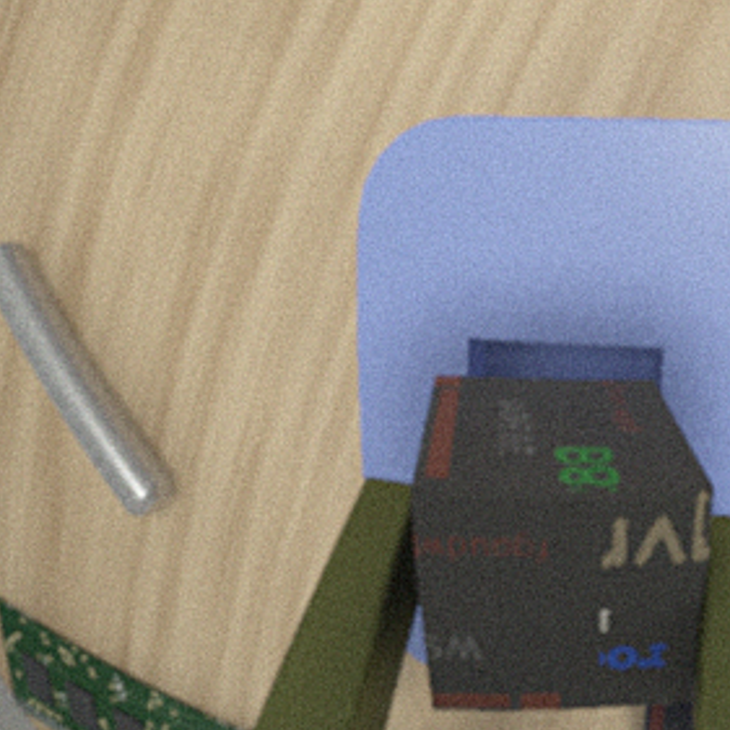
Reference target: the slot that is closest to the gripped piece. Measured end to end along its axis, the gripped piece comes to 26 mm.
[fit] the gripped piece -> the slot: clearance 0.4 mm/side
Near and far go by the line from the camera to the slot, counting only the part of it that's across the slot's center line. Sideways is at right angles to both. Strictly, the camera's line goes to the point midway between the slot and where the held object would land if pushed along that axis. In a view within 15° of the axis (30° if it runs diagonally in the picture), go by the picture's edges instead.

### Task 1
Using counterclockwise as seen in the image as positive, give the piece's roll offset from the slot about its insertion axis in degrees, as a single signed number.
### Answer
-2

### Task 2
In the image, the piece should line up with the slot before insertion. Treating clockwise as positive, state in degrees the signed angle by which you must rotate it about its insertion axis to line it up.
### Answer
-2°

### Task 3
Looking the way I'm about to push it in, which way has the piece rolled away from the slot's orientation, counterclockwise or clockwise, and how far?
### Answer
Clockwise, 2°.

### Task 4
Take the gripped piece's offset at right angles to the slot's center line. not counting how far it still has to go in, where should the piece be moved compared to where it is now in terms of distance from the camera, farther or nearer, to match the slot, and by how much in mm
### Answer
nearer, 1.4 mm

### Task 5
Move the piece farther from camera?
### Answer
No

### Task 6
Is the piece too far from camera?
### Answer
Yes

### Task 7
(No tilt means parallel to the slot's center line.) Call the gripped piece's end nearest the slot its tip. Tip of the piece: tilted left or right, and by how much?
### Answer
Left by 16°
